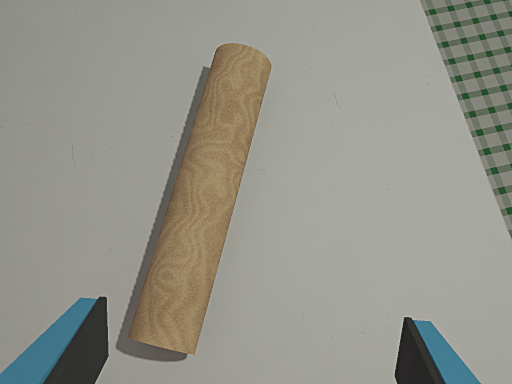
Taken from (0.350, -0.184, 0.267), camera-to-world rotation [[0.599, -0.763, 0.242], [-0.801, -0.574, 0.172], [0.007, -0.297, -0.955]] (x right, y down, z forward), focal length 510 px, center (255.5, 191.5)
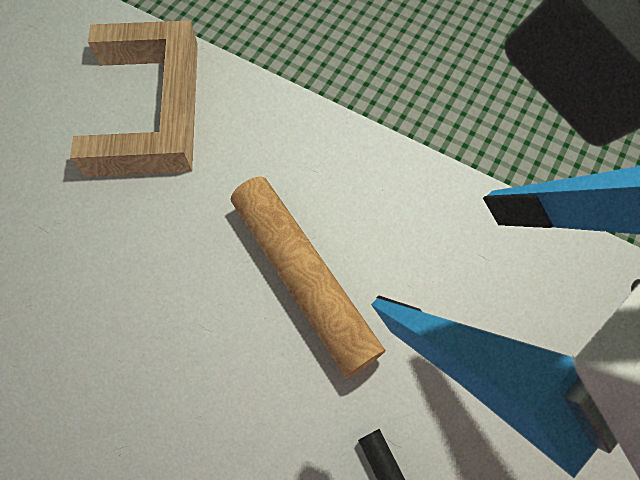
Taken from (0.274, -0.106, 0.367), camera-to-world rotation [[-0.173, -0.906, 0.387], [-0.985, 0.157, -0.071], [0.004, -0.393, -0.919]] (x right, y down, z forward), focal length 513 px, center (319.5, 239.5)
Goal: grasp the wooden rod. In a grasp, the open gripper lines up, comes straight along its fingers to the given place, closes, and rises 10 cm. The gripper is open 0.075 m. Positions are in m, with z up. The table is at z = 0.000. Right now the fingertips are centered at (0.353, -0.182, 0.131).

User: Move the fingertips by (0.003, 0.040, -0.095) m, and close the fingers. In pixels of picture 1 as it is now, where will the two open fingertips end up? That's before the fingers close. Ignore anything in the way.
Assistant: (103, 276) and (269, 287)

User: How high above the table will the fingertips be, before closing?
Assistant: 0.035 m

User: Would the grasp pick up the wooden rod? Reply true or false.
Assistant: false

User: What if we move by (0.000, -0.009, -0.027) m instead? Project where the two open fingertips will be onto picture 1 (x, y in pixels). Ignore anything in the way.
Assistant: (154, 349) and (400, 366)

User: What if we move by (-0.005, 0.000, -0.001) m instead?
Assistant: (97, 341) and (387, 361)

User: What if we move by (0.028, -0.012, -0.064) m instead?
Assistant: (223, 294) and (417, 307)

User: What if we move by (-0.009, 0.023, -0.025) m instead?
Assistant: (56, 307) and (299, 324)

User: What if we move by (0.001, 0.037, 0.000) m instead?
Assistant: (6, 238) and (282, 256)
